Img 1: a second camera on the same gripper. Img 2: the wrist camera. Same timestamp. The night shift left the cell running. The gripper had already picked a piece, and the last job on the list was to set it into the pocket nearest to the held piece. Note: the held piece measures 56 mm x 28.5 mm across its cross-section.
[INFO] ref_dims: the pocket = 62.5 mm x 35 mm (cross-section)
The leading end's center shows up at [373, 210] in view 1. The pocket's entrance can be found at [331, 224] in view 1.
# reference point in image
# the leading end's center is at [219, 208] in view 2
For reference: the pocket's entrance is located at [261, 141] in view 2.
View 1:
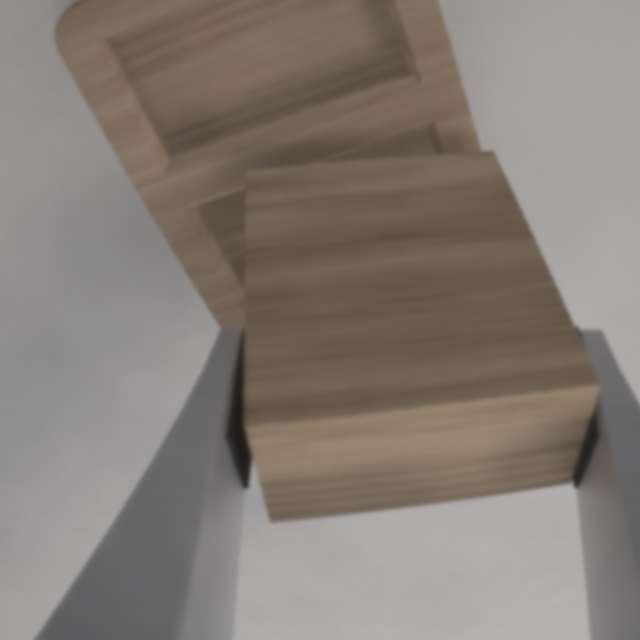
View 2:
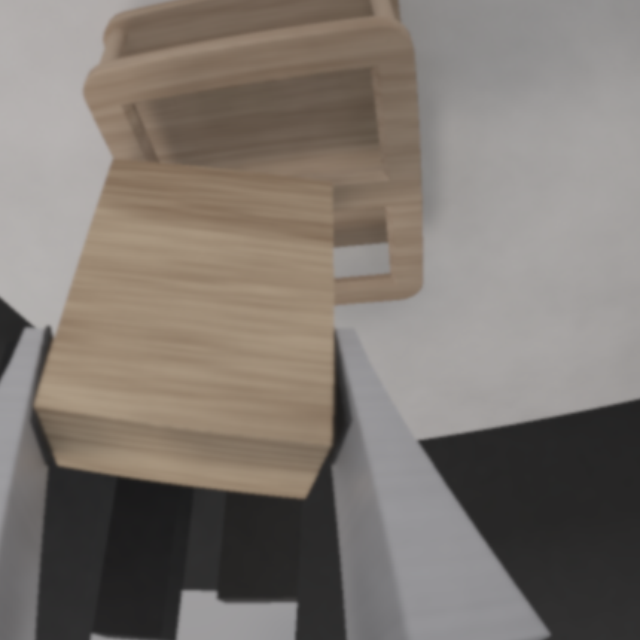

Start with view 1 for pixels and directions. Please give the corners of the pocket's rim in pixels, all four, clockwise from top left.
[193, 210], [428, 130], [463, 239], [248, 307]
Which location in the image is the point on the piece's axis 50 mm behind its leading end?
[406, 366]
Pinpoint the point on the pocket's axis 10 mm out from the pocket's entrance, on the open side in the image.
[333, 247]
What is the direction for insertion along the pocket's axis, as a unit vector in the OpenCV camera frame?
[-0.11, -0.64, 0.76]
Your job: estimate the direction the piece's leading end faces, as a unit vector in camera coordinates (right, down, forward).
[-0.15, -0.66, 0.74]
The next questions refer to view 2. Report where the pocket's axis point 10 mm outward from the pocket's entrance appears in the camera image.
[260, 166]
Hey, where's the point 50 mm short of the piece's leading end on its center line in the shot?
[194, 368]
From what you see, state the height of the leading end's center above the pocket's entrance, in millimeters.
14.0 mm
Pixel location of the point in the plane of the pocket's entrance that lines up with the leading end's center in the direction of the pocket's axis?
[222, 173]
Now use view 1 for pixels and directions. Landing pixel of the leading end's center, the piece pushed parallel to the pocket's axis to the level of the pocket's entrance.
[368, 179]
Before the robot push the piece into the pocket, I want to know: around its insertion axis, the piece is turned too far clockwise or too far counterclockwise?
Too far clockwise
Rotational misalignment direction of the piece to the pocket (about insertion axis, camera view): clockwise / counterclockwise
clockwise
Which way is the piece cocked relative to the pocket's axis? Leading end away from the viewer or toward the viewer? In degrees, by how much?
toward, 2°
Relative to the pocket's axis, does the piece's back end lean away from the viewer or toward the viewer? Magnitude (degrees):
away, 2°
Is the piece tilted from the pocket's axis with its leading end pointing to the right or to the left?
left
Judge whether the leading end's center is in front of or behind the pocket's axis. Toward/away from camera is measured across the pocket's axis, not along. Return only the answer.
in front
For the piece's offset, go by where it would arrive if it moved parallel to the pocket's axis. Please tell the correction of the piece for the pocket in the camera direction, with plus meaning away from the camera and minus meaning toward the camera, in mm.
+12.3 mm
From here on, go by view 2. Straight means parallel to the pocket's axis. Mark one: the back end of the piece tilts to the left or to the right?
left
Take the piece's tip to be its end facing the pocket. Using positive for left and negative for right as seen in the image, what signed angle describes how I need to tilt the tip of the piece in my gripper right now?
2°
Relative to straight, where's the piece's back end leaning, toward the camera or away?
It's leaning toward the camera.
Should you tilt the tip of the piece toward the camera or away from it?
toward
